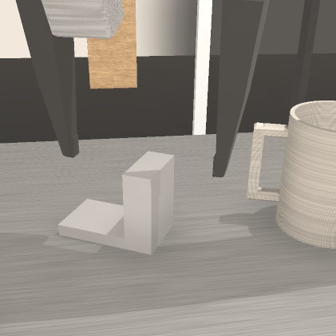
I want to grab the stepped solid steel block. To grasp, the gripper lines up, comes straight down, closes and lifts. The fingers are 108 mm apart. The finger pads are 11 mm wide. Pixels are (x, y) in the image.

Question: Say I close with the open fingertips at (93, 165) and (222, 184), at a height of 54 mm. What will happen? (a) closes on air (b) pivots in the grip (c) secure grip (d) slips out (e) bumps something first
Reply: c
